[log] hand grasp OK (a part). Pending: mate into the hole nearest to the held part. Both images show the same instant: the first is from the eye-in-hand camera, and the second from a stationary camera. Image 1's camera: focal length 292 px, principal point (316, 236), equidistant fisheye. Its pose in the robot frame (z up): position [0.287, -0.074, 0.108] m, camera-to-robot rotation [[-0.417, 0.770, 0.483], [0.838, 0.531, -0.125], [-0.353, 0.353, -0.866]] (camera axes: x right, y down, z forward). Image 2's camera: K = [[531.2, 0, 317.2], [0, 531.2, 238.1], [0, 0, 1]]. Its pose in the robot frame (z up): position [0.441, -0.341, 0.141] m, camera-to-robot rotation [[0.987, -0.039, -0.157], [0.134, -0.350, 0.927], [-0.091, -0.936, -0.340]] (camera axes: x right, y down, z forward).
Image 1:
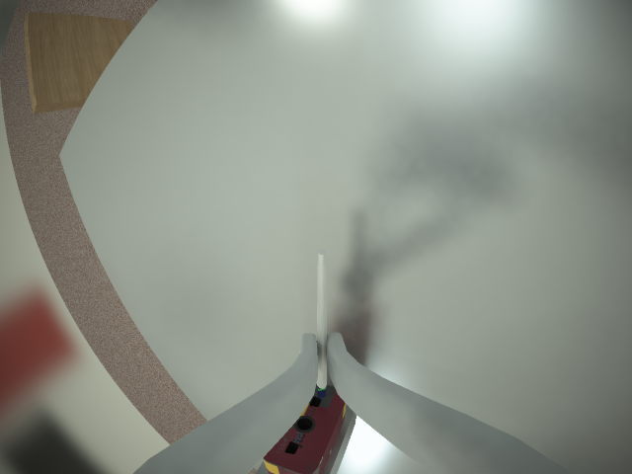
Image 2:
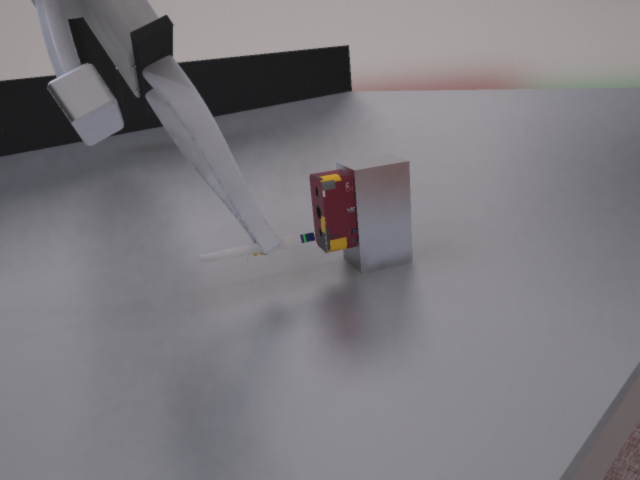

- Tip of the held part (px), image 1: (321, 393)
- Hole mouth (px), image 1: (315, 402)
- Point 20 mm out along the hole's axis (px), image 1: (315, 372)
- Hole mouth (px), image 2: (320, 232)
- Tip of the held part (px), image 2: (313, 236)
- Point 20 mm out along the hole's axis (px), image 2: (288, 239)
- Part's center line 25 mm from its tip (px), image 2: (272, 244)
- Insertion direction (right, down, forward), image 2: [0.94, -0.19, 0.28]
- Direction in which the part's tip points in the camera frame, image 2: [0.94, -0.19, 0.28]
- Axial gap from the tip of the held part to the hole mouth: 3.9 mm
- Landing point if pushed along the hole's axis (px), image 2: (320, 235)
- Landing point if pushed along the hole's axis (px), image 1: (321, 399)
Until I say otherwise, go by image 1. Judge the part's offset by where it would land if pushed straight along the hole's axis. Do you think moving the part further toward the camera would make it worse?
No
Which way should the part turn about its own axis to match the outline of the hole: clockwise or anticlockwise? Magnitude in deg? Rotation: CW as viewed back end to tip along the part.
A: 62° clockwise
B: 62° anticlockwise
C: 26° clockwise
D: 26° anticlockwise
C
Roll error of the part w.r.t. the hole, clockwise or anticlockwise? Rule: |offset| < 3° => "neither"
Anticlockwise
